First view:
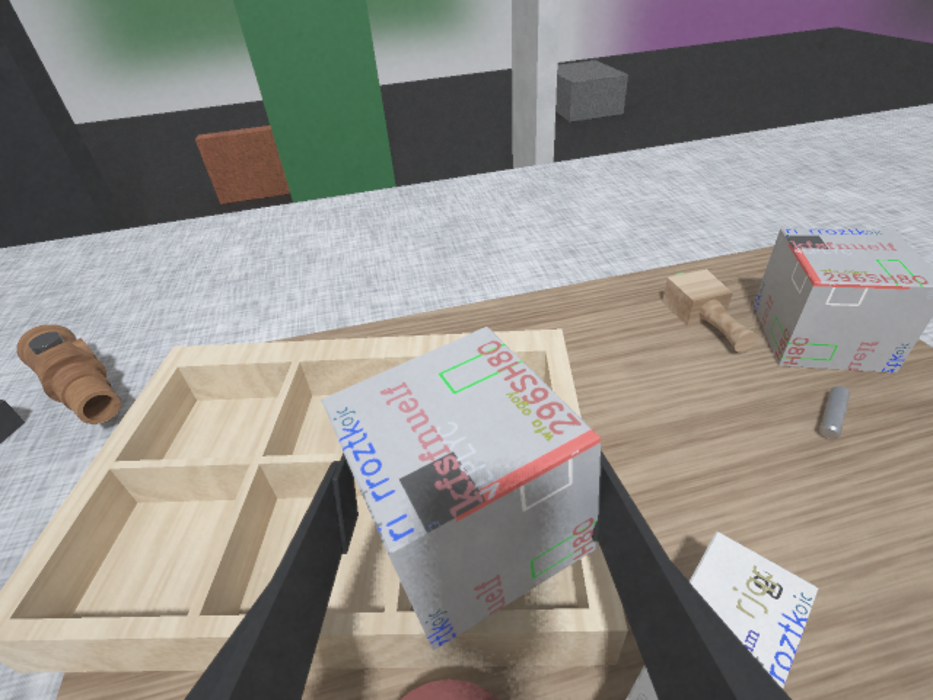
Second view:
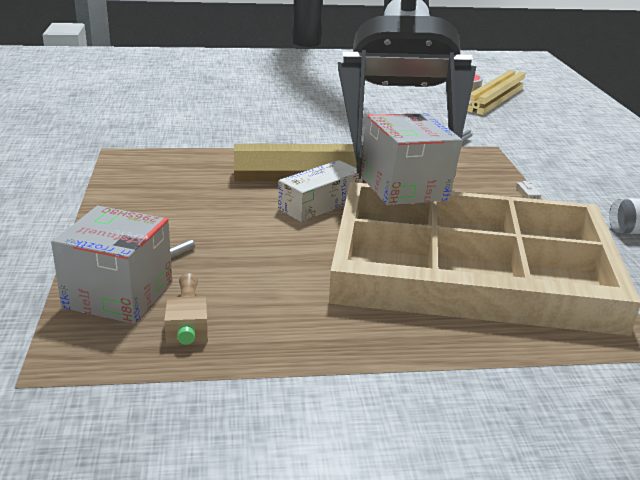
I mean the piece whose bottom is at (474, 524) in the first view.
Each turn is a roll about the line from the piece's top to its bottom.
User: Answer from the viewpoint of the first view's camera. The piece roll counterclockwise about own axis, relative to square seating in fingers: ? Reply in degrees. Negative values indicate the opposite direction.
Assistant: 25.7

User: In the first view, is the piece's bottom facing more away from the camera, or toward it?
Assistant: away

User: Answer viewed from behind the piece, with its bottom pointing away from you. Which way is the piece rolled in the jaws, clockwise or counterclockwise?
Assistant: counterclockwise

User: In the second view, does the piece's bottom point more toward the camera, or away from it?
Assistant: away
